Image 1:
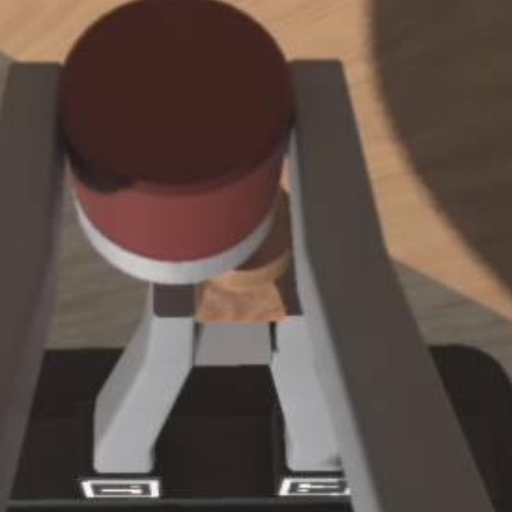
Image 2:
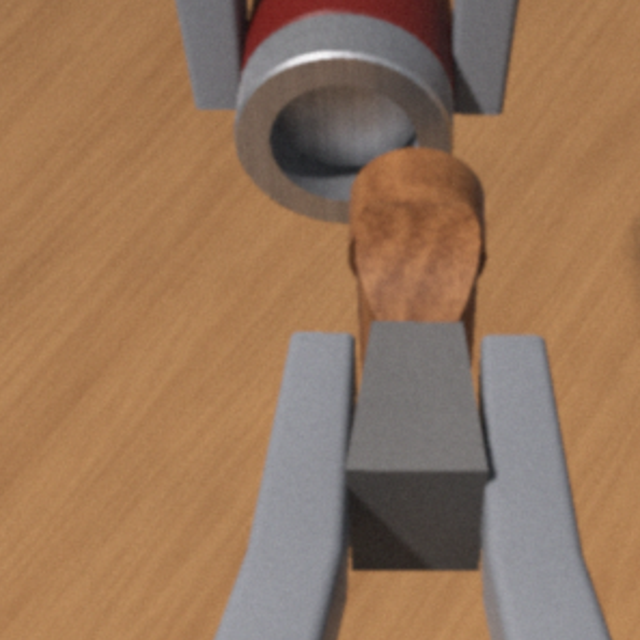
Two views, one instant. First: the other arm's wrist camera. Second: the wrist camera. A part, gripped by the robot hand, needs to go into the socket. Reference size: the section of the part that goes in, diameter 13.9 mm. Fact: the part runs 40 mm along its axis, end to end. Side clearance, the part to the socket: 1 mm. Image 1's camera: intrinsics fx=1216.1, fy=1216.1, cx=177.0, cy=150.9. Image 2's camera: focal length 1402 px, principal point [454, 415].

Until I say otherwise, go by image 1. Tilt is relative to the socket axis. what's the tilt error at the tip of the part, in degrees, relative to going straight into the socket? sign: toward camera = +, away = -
+3.8°
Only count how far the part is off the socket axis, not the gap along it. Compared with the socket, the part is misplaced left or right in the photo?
Right
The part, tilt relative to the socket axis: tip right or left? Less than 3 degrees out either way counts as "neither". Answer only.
neither
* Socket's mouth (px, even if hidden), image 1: [176, 190]
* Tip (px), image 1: [241, 219]
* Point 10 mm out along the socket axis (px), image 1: [176, 225]
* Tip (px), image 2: [417, 194]
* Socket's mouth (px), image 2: [344, 145]
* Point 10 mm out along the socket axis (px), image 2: [339, 208]
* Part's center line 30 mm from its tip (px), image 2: [416, 432]
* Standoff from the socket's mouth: 8 mm
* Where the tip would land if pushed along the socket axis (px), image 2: [418, 145]
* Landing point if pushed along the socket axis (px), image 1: [244, 191]
